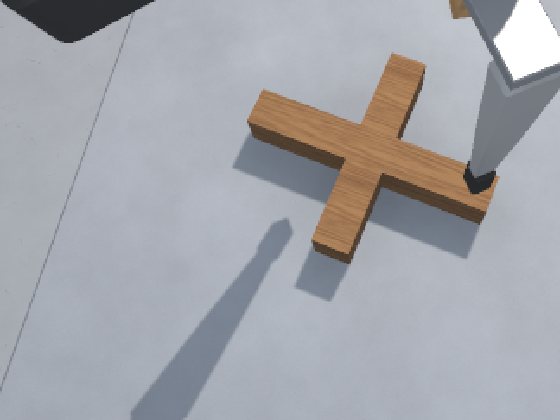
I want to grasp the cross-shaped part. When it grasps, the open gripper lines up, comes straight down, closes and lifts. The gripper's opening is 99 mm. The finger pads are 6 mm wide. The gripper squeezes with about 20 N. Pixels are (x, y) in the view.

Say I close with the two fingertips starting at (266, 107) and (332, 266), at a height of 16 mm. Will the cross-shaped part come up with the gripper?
No
